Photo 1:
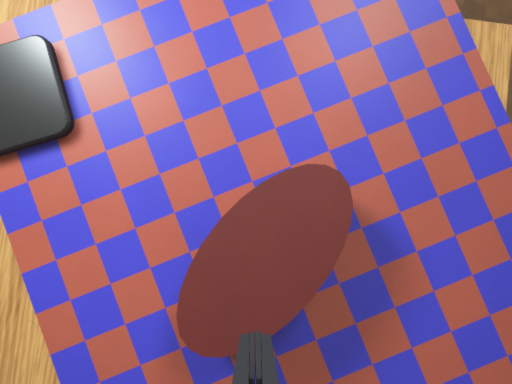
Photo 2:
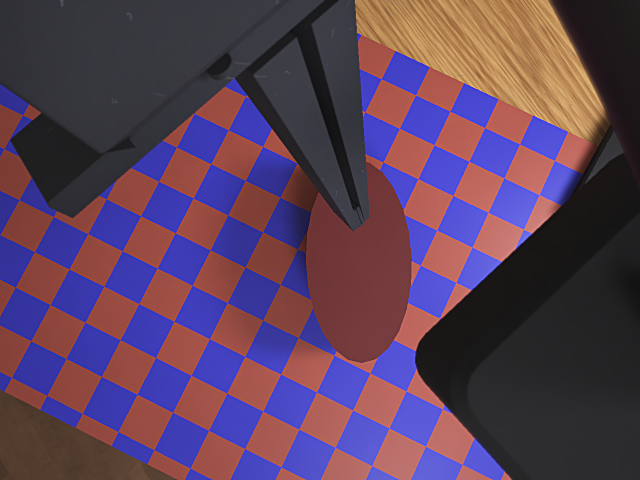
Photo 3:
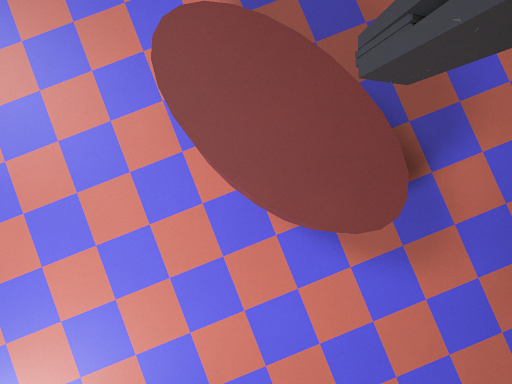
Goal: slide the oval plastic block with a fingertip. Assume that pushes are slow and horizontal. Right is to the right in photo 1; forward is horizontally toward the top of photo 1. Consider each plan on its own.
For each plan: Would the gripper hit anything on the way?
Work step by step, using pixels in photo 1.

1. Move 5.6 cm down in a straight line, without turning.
Path of the gripper's tip: (255, 347) to (255, 301)
Height above the table: 10.5 cm to 4.9 cm
Nothing is in the way.
Answer: No.

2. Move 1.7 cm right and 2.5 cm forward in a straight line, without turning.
Path of the gripper's tip: (255, 347) to (302, 272)
Height above the table: 10.5 cm to 10.5 cm
Nothing is in the way.
Answer: No.

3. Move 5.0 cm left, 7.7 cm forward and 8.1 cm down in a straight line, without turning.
Path of the gripper's tip: (255, 347) to (173, 161)
Height above the table: 10.5 cm to 2.3 cm
Nothing is in the way.
Answer: No.
